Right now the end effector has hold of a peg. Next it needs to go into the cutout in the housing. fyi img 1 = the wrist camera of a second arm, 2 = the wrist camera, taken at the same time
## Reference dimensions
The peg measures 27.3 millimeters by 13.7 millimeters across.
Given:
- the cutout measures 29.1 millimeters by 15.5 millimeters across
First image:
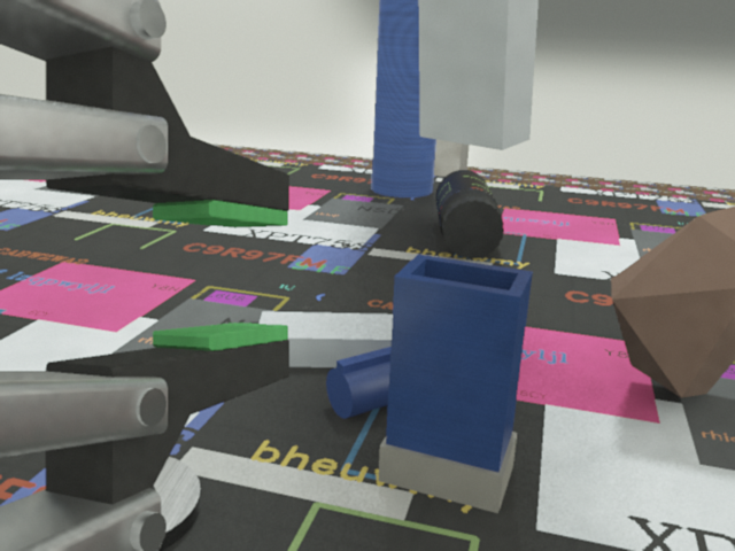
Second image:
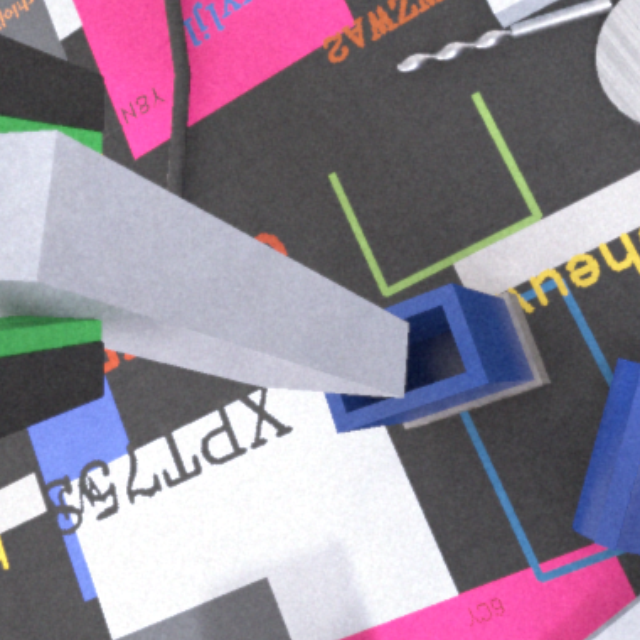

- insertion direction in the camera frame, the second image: [0.44, 0.11, 0.89]
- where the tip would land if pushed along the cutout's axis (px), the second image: (397,358)
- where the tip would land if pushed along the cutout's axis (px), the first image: (461,273)

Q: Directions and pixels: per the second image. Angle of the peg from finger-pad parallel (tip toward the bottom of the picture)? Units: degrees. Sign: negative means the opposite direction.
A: +13
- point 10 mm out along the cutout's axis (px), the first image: (467,241)
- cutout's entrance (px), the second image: (393,359)
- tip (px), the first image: (473,138)
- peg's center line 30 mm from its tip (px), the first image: (476,23)
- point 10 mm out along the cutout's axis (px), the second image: (379,359)

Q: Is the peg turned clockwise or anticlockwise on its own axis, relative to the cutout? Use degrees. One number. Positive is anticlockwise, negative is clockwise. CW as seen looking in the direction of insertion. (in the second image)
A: -22

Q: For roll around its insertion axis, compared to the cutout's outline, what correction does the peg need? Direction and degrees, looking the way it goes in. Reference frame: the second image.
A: Counterclockwise 22°
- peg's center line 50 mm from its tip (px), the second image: (221,314)
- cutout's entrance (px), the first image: (465,273)
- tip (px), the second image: (335,356)

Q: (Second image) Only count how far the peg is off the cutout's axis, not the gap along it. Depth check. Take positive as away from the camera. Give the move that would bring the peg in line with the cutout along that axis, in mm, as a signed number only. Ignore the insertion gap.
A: +1

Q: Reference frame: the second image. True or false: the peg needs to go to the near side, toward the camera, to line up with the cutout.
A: False
